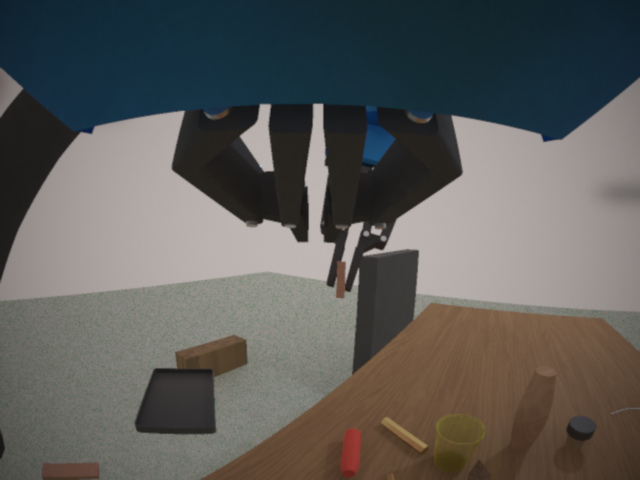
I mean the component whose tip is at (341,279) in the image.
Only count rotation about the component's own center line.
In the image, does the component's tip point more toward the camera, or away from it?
Toward

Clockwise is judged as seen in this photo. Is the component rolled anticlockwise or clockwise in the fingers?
Anticlockwise

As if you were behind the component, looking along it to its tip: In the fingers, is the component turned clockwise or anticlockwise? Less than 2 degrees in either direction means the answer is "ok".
Clockwise

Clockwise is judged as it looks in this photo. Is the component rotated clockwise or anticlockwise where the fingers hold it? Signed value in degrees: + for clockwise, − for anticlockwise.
-13
